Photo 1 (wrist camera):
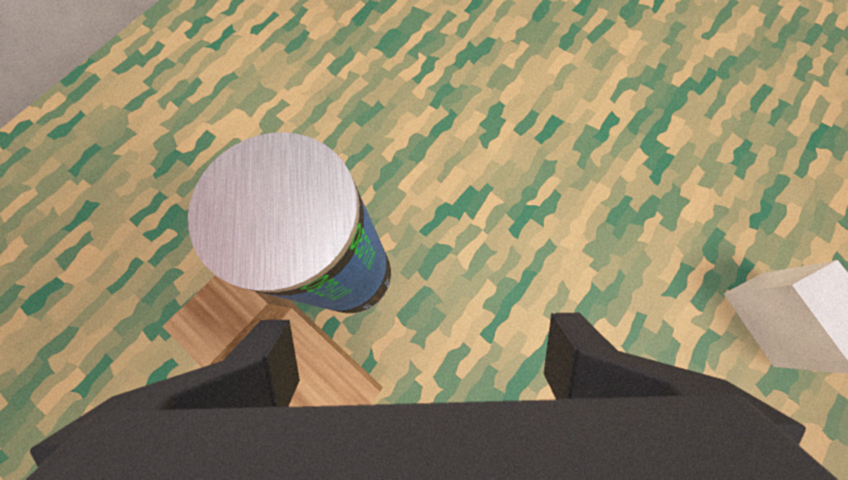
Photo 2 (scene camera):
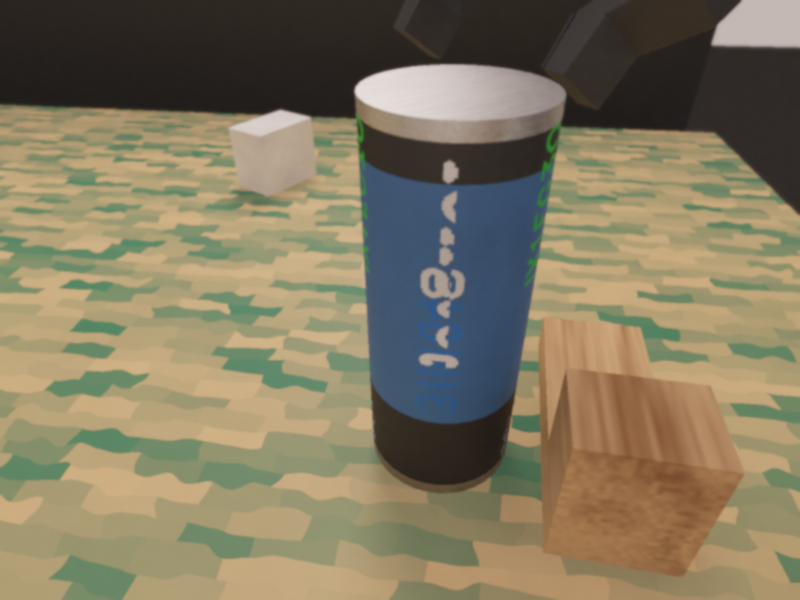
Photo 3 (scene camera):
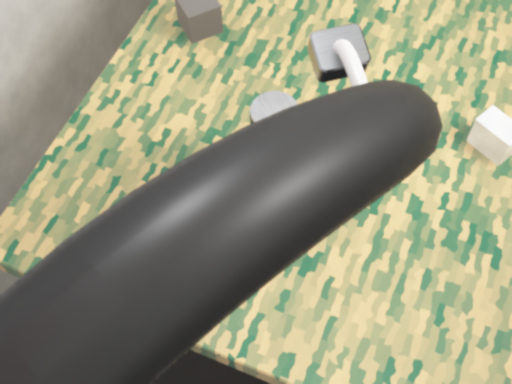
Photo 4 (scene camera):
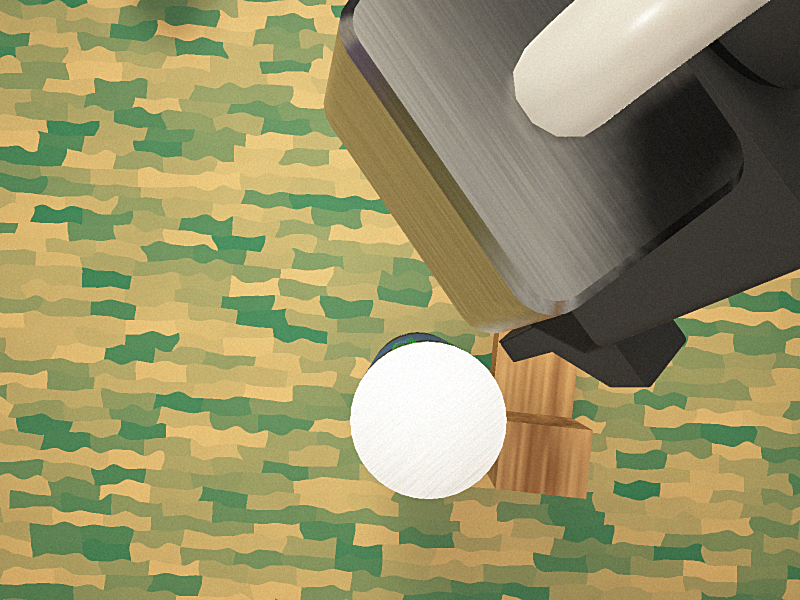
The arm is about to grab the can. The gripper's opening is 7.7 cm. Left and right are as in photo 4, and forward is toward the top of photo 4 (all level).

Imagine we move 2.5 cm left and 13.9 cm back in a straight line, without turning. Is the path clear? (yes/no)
no
